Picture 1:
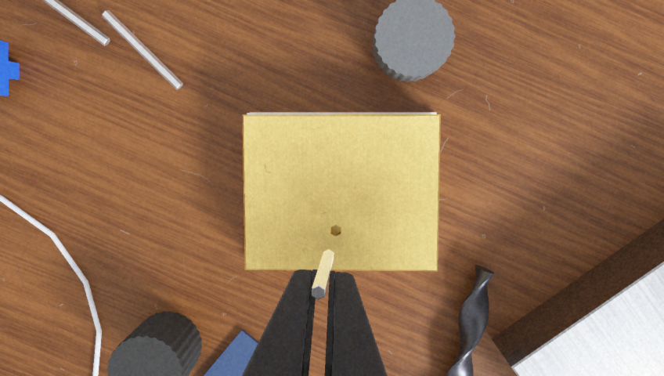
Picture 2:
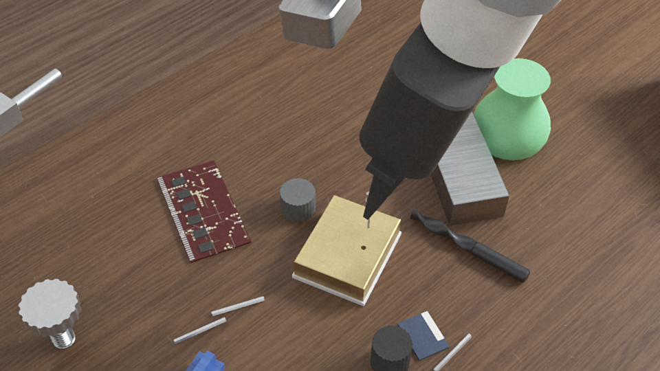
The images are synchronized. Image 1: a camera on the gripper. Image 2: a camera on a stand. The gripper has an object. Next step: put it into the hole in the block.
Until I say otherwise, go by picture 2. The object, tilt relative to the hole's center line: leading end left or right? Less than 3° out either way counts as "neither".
neither
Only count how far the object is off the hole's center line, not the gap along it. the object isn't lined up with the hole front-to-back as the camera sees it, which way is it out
forward, toward the camera
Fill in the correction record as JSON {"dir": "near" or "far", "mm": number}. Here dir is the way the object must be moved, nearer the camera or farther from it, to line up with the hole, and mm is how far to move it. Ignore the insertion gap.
{"dir": "far", "mm": 2.4}
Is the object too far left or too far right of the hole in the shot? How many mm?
Right, 1.5 mm
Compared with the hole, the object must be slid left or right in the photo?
Left
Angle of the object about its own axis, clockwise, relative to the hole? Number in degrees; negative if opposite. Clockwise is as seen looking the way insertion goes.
4
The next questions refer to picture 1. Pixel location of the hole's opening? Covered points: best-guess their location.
(335, 230)
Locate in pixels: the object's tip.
(328, 254)
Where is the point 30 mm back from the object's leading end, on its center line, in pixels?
(321, 281)
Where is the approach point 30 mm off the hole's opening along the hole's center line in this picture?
(334, 248)
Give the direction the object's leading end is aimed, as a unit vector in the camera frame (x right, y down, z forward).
[0.05, -0.10, 0.99]
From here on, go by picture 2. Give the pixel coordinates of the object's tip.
(367, 227)
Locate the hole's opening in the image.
(363, 247)
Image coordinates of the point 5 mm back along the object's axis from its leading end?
(367, 222)
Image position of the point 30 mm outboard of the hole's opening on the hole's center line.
(365, 222)
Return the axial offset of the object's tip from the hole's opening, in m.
0.0284 m
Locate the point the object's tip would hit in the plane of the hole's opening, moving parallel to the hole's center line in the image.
(365, 250)
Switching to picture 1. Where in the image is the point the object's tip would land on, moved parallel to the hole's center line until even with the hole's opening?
(330, 236)
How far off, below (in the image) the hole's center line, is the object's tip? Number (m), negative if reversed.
0.0022
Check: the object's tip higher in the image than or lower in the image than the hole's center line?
lower
